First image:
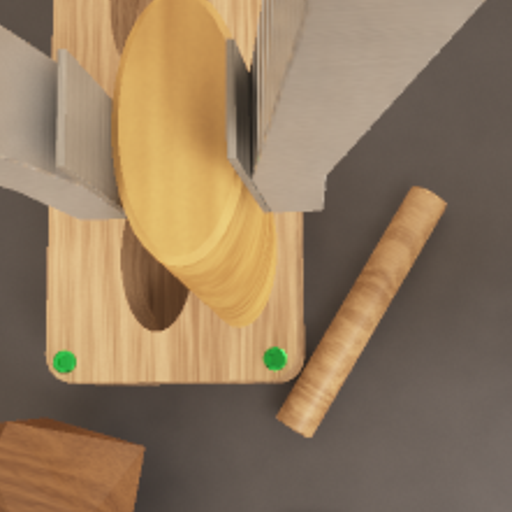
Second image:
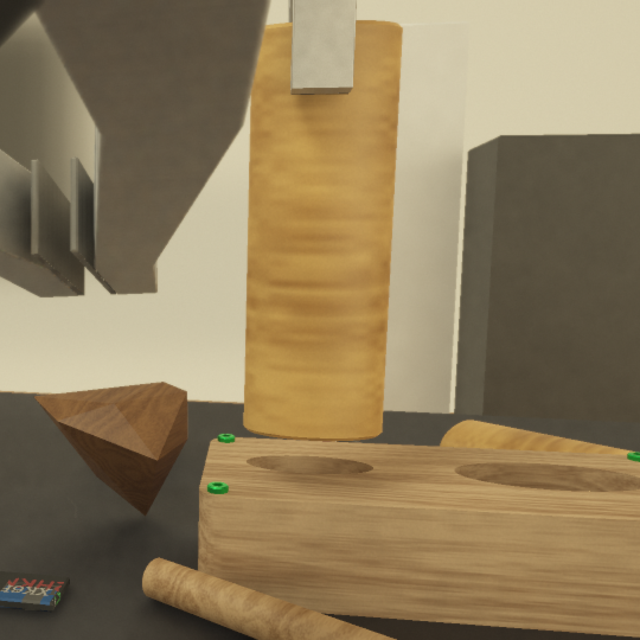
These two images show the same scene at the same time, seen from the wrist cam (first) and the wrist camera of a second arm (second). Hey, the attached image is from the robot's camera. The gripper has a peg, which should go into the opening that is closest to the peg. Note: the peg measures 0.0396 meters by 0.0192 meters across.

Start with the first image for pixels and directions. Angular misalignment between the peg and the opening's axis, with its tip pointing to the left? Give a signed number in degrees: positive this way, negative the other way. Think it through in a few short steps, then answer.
Tip at (238, 247)
50 mm back along its center line: (220, 209)
If it were straight, that would be at (205, 209)
The difference has a component of 14.2 px to the right
At about 4.96 px/mm, that's 14.2 / 4.96 = 2.9 mm
Its rear end leans asin(2.9 / 50) = 3° that way, so its tip points to the left
Answer: 3

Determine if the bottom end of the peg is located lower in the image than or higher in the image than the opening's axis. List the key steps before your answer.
Tip at (238, 247), opening at (157, 256)
Gap along the axis ≈ 16.9 mm
Pushed straight in, it lands at (246, 257)
Its miss has a component of 3.0 px toward the bottom of the picture
Scale that way ≈ 3.74 px/mm
Offset = 3.0 / 3.74 = 0.8 mm
Answer: Lower

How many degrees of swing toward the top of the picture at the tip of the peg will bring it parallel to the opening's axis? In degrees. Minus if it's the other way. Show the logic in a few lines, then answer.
Tip at (238, 247)
50 mm back along its center line: (220, 209)
If it were straight, that would be at (205, 209)
The difference has a component of 0.2 px toward the top of the picture
At about 4.95 px/mm, that's 0.2 / 4.95 = 0.0 mm
Its rear end leans asin(0.0 / 50) = 0° that way
Answer: 0

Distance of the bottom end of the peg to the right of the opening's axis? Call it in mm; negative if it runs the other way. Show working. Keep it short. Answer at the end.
Tip at (238, 247), opening at (157, 256)
Gap along the axis ≈ 16.9 mm
Pushed straight in, it lands at (246, 257)
Its miss has a component of 89.9 px to the right
Scale that way ≈ 3.71 px/mm
Offset = 89.9 / 3.71 = 24.2 mm
Answer: 24.2
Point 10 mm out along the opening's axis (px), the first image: (149, 250)
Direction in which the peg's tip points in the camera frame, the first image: [0.06, 0.15, 0.99]
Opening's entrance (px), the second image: (309, 464)
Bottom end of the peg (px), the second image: (311, 431)
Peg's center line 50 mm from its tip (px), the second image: (318, 260)
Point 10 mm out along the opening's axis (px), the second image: (310, 434)
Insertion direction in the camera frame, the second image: [-0.01, 0.99, 0.11]
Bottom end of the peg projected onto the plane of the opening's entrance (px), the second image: (310, 487)
